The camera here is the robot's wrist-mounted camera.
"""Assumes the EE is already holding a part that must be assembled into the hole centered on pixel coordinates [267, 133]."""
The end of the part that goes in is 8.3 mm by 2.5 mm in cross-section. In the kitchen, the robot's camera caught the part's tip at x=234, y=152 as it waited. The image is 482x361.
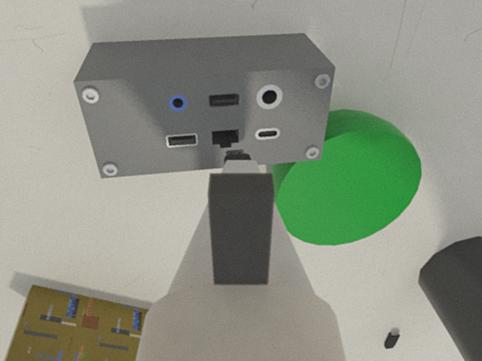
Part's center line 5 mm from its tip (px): x=236, y=157
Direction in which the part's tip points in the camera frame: [-0.15, -0.55, 0.82]
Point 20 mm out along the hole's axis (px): x=277, y=158
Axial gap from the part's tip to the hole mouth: 7 mm
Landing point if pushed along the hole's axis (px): x=232, y=144
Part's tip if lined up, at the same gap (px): x=270, y=141

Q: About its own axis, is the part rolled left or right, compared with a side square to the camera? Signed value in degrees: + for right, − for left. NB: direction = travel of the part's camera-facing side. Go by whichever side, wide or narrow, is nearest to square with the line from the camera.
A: 12

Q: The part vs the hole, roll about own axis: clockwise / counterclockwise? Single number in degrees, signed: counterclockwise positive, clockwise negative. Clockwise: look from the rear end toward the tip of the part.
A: 0

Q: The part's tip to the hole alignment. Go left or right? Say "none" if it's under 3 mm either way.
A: Right

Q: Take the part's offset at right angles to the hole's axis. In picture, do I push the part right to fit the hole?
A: Yes
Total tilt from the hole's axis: 4°
